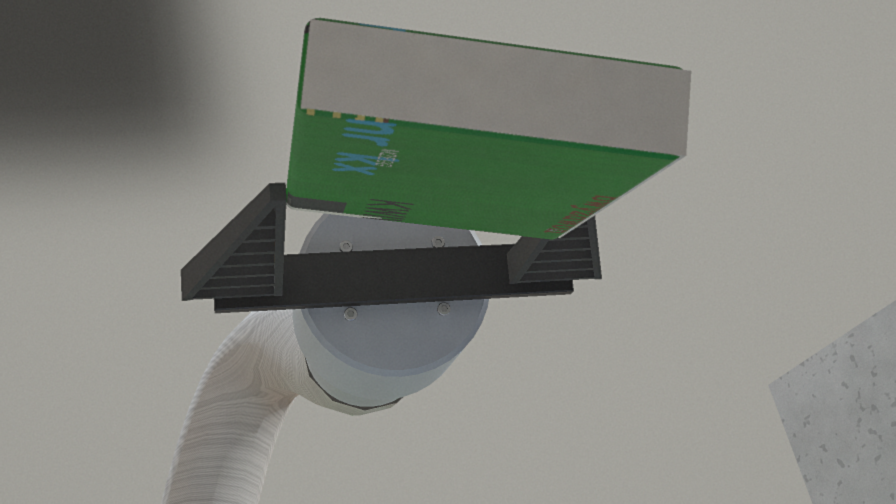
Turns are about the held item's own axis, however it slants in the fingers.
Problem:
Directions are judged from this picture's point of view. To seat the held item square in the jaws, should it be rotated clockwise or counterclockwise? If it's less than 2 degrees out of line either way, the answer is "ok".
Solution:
Counterclockwise
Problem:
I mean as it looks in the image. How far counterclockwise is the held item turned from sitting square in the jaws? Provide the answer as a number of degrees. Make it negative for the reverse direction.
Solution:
-9
